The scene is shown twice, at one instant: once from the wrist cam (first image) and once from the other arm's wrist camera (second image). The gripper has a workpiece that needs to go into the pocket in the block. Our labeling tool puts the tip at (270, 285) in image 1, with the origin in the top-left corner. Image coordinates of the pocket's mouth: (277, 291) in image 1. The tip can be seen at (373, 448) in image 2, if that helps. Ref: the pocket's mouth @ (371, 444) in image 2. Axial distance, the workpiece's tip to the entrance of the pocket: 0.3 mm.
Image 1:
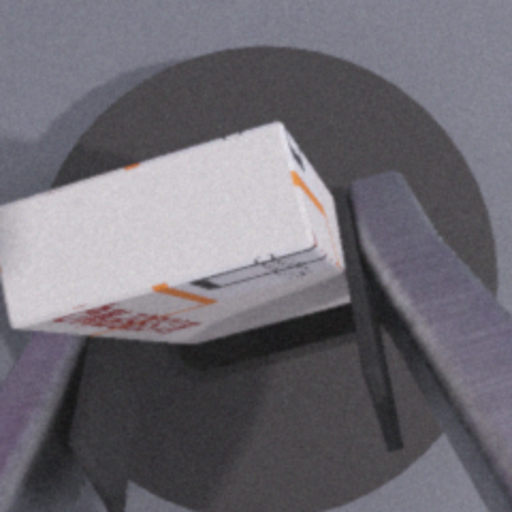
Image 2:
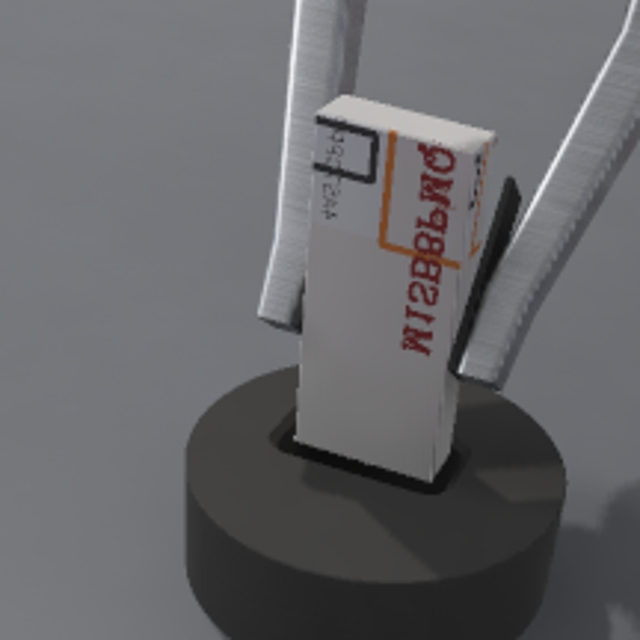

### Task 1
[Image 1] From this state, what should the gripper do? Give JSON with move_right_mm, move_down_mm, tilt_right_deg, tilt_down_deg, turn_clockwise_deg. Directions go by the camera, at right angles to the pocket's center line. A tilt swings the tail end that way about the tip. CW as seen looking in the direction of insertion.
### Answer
{"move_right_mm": 1.2, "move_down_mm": 1.0, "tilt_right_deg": 0, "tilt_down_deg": 0, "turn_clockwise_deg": 0}
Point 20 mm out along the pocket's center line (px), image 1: (257, 281)
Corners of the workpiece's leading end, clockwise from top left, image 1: (176, 275), (349, 227), (367, 294), (192, 341)
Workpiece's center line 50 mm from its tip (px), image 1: (201, 254)
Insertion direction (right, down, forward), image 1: [0.19, 0.15, 0.97]
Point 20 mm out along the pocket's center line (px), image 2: (378, 368)
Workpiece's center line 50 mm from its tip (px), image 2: (394, 243)
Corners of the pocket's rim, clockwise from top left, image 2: (309, 399), (468, 446), (439, 494), (270, 443)
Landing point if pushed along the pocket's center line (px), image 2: (372, 448)
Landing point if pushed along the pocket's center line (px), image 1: (270, 285)

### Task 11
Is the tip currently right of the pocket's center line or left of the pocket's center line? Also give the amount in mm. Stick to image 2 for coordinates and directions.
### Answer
Right, 0.4 mm
